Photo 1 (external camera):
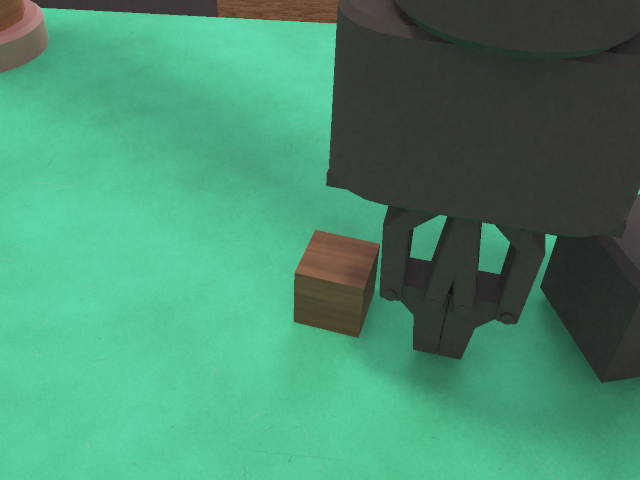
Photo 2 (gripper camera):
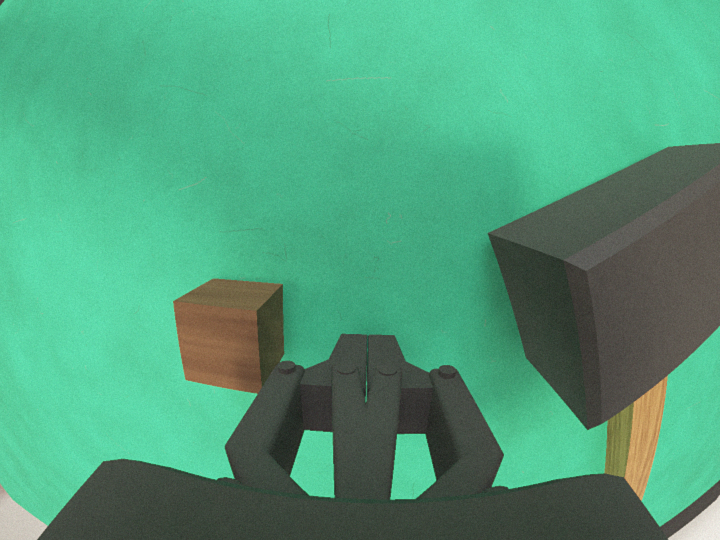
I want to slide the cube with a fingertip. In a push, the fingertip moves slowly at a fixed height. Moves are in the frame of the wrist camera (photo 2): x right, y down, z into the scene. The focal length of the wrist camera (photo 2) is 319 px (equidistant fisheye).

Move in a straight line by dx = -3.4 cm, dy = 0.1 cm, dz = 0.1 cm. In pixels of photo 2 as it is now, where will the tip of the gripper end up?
[270, 353]

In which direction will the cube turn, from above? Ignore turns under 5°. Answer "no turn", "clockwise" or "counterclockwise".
clockwise
